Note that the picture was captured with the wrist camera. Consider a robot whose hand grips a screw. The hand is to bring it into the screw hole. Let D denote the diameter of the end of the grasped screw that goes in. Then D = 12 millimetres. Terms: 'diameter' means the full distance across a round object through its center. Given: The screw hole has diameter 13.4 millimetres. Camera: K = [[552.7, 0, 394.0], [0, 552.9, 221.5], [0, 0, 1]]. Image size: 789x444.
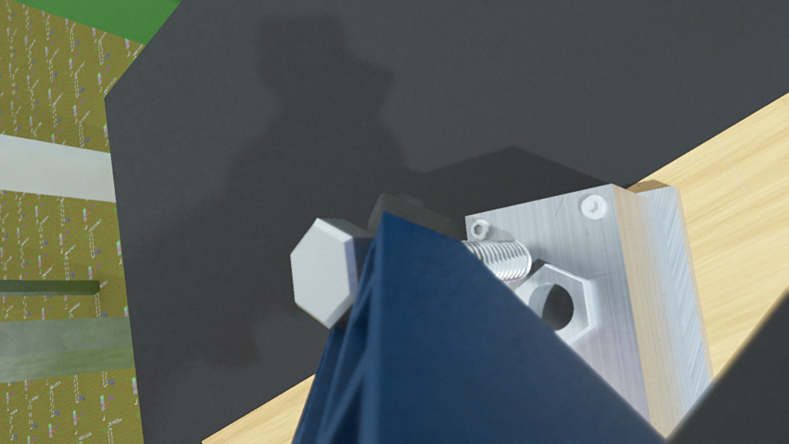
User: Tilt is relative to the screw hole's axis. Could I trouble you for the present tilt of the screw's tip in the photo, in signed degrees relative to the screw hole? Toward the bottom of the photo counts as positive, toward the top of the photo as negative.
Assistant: -4°
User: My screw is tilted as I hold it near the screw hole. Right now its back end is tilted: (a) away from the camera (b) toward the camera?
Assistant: a
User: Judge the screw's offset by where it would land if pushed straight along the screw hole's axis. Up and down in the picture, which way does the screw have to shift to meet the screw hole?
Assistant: Down
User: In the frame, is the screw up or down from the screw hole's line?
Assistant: It's up from the line in the frame.
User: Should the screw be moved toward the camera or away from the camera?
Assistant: toward the camera
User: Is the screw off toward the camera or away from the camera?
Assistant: away from the camera
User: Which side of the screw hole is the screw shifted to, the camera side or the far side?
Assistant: The far side, 9.5 mm.
